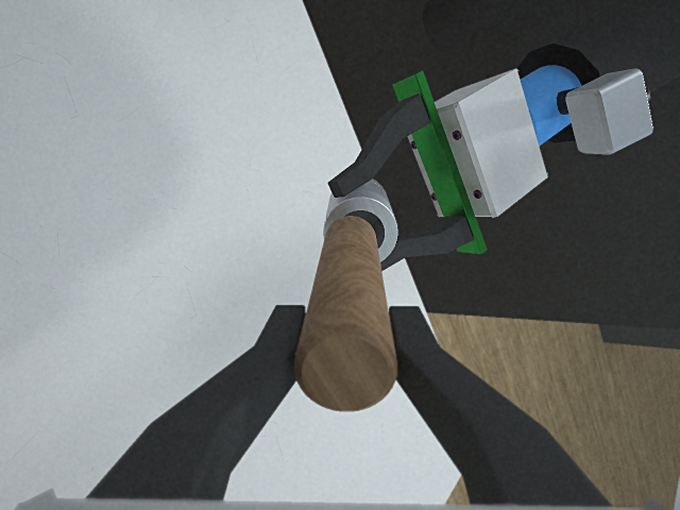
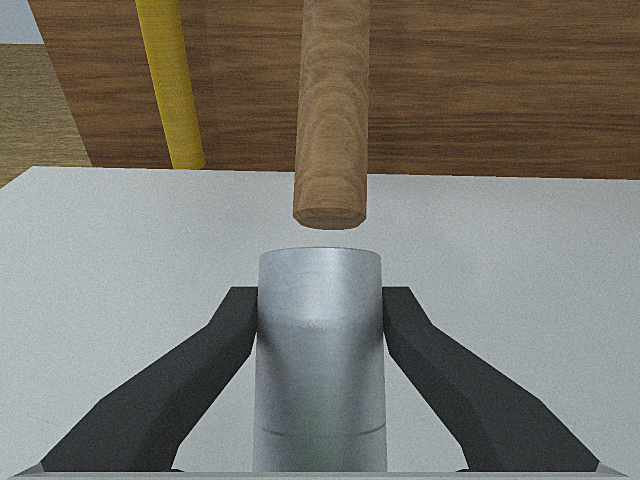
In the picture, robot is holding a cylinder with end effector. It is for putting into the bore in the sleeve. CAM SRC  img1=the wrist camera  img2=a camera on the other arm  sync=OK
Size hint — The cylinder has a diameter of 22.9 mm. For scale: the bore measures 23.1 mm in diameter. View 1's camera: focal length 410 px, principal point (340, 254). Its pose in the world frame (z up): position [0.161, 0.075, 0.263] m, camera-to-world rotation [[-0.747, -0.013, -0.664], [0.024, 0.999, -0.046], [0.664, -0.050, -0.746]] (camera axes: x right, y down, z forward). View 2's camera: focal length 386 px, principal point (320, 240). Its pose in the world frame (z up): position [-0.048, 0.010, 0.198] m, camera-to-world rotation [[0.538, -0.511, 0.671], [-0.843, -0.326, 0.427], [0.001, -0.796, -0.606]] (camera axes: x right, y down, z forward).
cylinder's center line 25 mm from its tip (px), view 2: (331, 147)
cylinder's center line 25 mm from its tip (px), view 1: (349, 258)
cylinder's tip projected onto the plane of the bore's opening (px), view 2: (329, 259)
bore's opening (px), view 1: (360, 233)

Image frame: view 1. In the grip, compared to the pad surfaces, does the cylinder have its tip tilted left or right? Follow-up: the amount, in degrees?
1.0° right
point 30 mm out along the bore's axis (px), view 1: (361, 257)

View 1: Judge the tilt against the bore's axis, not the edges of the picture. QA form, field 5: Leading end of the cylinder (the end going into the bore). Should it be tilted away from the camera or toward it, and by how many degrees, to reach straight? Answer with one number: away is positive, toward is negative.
-2.1°

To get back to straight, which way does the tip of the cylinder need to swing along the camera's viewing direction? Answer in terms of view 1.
Toward the camera
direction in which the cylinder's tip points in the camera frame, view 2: [-0.04, 0.98, -0.19]
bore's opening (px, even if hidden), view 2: (320, 257)
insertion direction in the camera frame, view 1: [0.03, -0.36, 0.93]

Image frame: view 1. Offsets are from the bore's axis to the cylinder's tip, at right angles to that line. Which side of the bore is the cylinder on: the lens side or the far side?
the lens side

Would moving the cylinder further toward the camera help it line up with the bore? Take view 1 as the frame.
No
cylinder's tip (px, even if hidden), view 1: (350, 239)
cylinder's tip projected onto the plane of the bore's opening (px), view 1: (350, 231)
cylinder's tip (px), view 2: (329, 223)

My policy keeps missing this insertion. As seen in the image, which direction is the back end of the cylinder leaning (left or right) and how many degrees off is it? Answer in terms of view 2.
Right, 2.1 degrees

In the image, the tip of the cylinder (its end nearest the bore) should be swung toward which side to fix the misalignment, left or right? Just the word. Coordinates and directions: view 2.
right
